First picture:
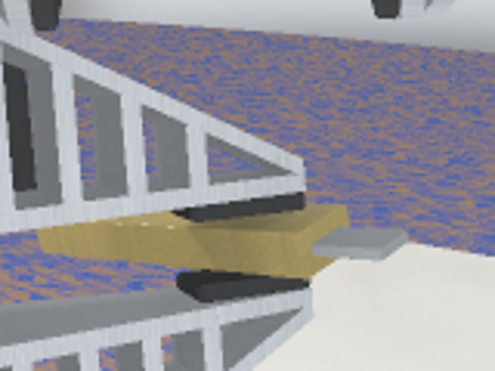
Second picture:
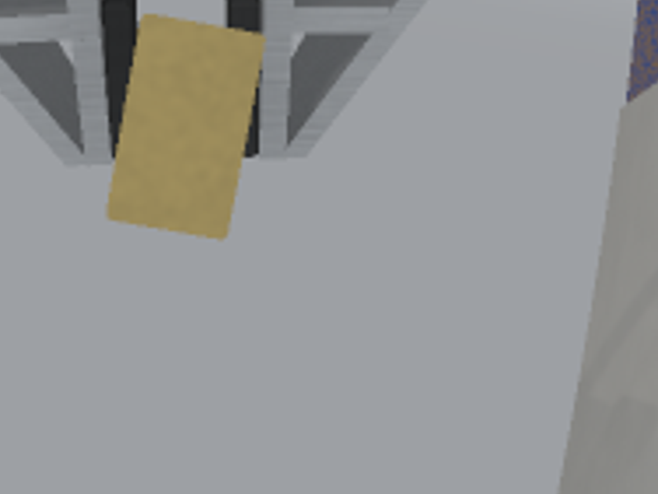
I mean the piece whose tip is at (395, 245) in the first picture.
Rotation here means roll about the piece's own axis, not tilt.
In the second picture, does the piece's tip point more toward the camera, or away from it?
Away

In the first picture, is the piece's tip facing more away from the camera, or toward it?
Toward
